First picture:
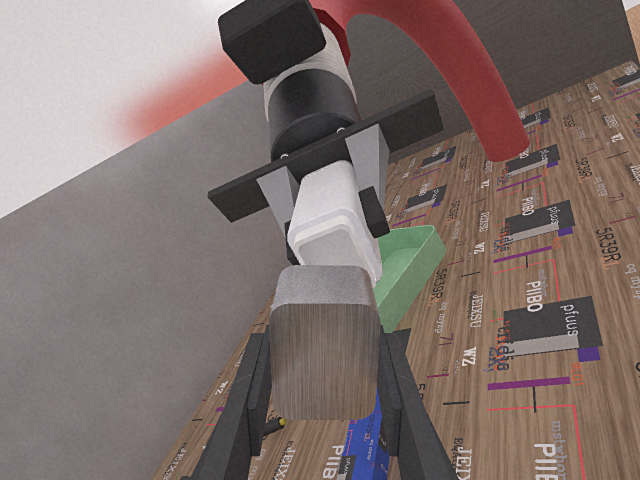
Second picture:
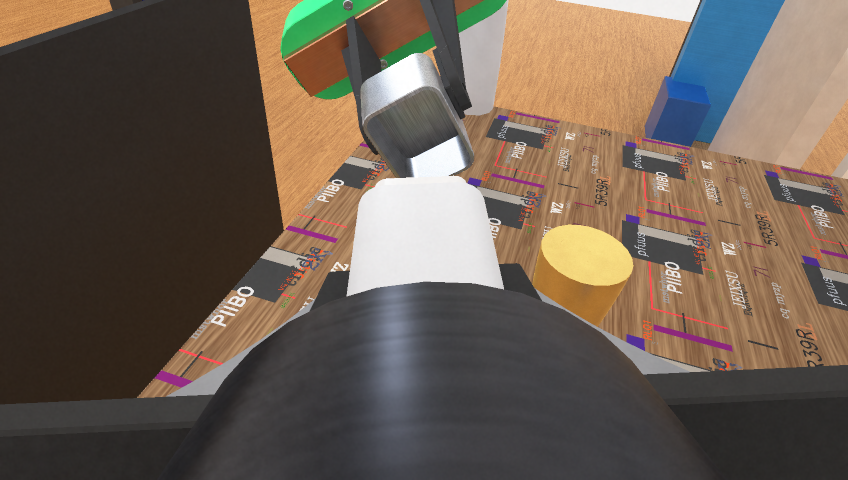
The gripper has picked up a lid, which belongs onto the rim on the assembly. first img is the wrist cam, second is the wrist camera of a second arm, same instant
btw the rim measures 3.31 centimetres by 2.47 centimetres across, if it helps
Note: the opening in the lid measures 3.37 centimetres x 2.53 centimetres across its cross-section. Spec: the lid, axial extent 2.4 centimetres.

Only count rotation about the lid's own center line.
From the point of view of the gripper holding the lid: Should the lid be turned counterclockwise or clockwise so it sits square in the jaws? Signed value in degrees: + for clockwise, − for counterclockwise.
0

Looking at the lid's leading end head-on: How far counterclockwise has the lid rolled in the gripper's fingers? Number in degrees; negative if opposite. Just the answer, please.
0
